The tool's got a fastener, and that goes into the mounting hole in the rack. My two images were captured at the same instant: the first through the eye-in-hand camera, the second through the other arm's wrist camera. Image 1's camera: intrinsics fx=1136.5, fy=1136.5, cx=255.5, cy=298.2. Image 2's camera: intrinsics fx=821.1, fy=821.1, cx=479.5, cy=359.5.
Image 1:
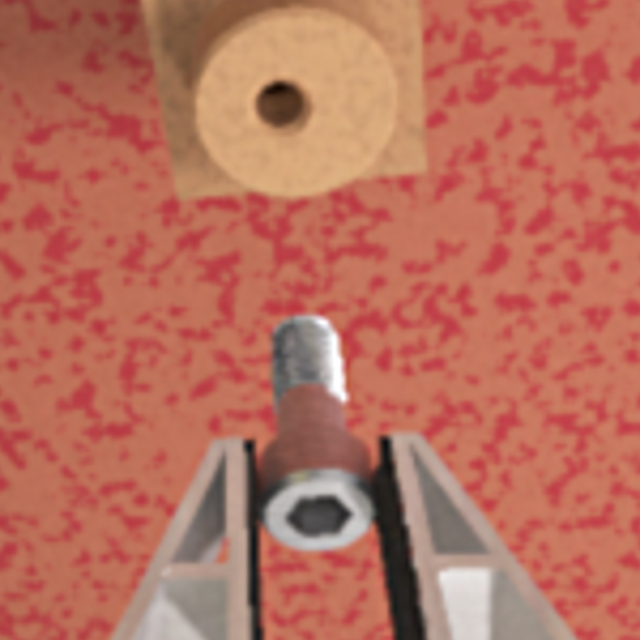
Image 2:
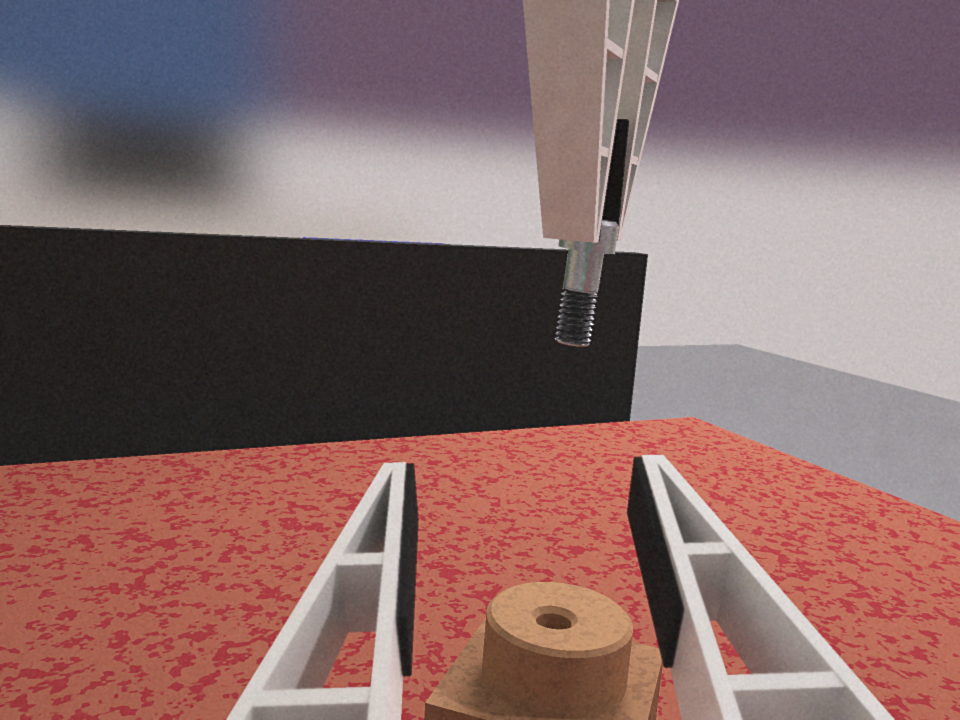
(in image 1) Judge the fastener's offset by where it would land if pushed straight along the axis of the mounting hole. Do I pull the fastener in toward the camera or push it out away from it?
Push it out away from the camera, 1.9 mm.
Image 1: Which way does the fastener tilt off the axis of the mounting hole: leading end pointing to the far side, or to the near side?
near side
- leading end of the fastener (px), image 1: [302, 338]
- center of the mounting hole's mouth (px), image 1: [279, 108]
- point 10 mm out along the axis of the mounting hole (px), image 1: [282, 135]
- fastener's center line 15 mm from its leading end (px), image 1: [310, 427]
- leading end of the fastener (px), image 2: [572, 342]
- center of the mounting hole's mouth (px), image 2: [554, 617]
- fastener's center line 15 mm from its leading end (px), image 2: [582, 276]
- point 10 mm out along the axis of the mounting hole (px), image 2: [557, 578]
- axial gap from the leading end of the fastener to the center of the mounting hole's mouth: 66.4 mm
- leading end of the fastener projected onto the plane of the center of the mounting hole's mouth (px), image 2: [546, 615]
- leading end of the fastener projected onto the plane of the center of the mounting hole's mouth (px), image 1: [277, 98]
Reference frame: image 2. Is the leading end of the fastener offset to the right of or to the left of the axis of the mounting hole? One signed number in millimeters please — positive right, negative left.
-1.8
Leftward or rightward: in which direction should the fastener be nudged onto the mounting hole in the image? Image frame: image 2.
Rightward
